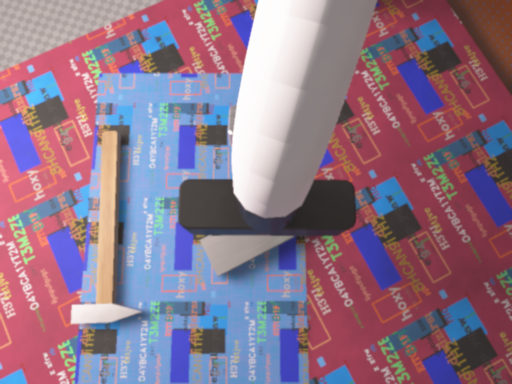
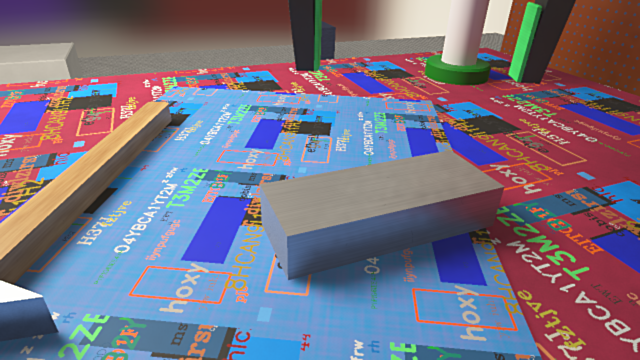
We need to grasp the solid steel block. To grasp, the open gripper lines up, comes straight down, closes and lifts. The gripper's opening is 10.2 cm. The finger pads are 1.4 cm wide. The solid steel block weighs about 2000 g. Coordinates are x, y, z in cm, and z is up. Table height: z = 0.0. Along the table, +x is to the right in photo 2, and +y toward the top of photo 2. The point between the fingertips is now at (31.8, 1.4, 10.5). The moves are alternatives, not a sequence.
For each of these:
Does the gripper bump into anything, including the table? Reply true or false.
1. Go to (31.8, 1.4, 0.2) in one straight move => true
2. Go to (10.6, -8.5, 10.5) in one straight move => false
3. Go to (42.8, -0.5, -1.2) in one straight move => true
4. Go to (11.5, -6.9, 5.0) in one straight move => false
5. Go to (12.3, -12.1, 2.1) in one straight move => false
